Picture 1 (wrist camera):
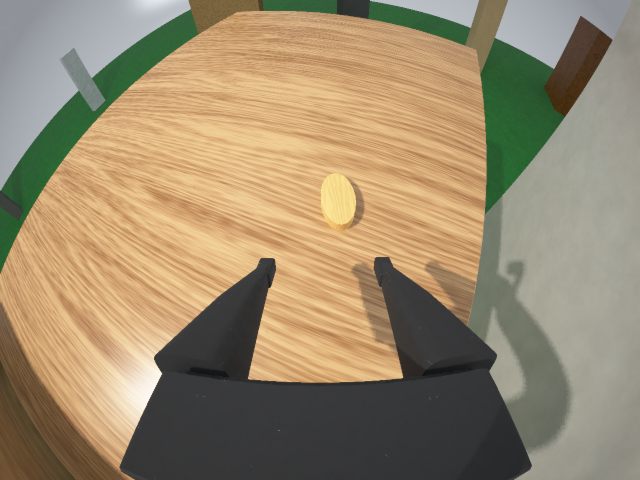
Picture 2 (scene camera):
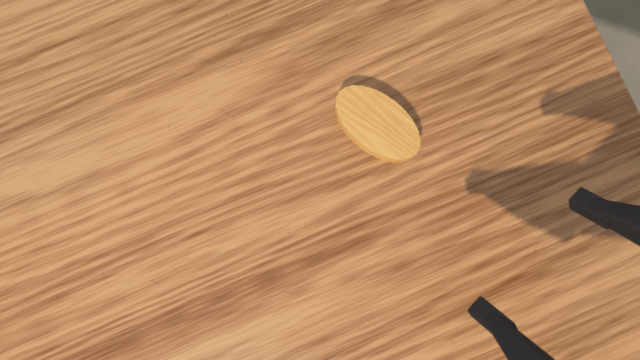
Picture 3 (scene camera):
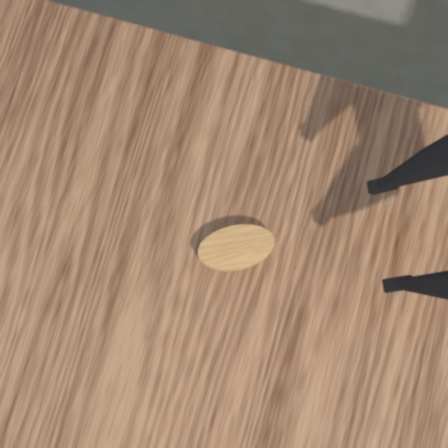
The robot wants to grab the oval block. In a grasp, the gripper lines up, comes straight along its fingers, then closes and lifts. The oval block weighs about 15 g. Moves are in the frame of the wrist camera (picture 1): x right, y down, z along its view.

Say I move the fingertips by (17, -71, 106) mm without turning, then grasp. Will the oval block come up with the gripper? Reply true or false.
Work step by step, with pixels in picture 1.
Open fingertips: (309, 186) and (368, 186)
Their height above the table: 20 mm
Way in: clear.
Between the pads: nothing. They close 4 mm to the side of it.
Answer: false

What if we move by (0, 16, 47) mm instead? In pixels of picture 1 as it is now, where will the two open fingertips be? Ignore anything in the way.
(285, 279) and (361, 278)

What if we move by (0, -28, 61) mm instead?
(287, 224) and (359, 224)

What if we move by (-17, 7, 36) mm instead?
(262, 268) and (342, 268)

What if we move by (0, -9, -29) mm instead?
(266, 252) and (385, 251)
